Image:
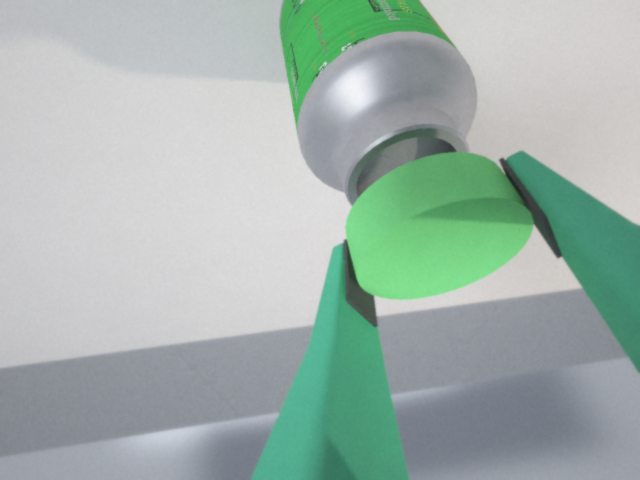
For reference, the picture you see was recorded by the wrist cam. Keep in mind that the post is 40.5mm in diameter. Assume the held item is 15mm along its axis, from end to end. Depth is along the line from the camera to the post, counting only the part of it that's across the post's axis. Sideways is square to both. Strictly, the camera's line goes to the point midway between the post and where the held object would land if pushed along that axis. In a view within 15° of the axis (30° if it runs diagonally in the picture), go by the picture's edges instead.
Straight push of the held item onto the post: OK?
Yes. It's lined up and straight, so guide it straight on.
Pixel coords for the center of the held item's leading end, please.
(423, 215)
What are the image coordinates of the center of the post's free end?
(407, 179)
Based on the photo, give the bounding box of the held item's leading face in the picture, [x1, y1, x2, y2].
[345, 151, 504, 259]
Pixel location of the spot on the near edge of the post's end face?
(389, 137)
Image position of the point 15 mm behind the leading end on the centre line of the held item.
(441, 257)
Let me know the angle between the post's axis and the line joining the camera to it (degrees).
49°
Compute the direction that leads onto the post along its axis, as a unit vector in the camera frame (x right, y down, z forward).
[-0.15, -0.80, 0.58]
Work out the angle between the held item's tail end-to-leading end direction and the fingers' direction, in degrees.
15°
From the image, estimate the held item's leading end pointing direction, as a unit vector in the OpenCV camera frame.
[-0.16, -0.80, 0.58]
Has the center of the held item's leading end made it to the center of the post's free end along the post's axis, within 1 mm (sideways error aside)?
no
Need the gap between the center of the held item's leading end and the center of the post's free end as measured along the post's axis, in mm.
15.2 mm
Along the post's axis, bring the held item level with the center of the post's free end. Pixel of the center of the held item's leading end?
(407, 179)
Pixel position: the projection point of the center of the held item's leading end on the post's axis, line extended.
(422, 215)
